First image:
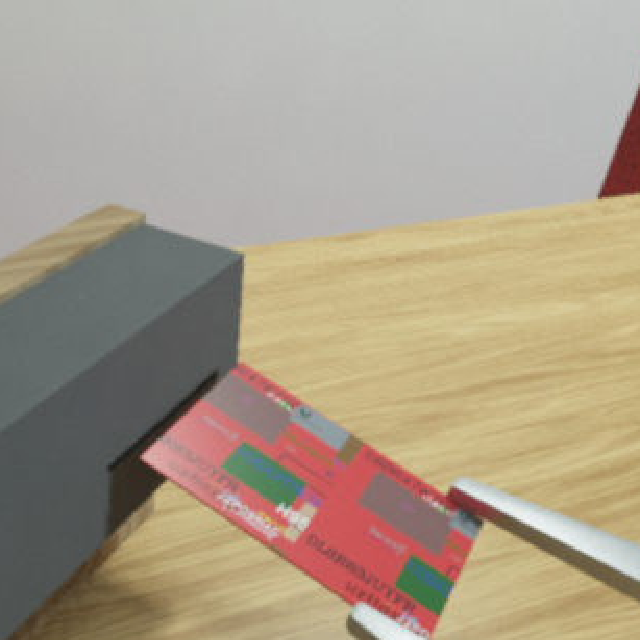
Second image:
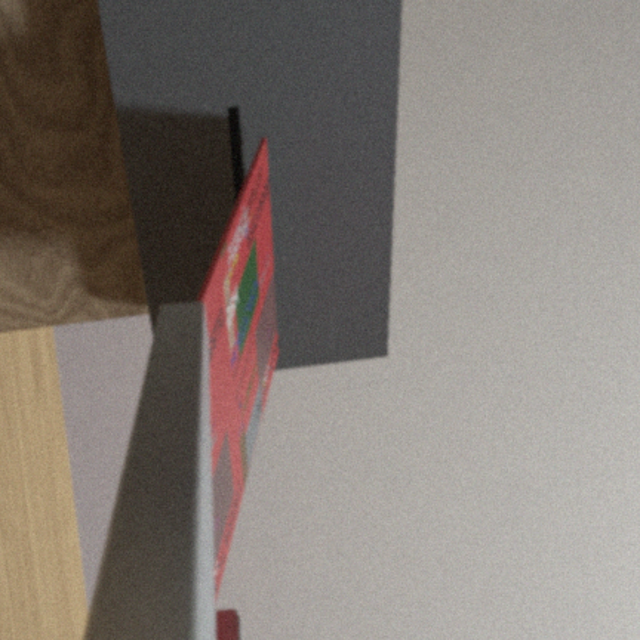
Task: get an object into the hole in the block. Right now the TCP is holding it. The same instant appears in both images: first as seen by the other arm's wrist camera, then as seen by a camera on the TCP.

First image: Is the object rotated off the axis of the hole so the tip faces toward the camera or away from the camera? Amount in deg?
Toward, 12°

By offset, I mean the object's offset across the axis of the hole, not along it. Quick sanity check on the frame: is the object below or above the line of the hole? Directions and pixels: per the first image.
Above

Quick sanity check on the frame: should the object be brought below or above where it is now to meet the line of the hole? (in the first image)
Below

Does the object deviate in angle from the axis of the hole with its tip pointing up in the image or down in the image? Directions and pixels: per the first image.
Up

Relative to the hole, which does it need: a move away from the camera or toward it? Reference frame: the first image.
away
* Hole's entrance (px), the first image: (166, 418)
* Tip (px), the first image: (194, 406)
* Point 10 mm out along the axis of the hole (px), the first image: (196, 430)
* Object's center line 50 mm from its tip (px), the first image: (343, 506)
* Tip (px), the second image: (270, 254)
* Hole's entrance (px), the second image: (242, 228)
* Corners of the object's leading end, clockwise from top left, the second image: (262, 143), (266, 143), (278, 347), (274, 347)
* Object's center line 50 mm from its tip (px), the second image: (225, 403)
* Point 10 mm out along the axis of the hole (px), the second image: (248, 249)
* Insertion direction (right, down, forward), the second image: [-0.08, -0.59, 0.80]
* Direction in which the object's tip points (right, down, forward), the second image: [0.22, -0.62, 0.76]
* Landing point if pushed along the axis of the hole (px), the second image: (266, 238)
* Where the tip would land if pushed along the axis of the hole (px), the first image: (172, 397)
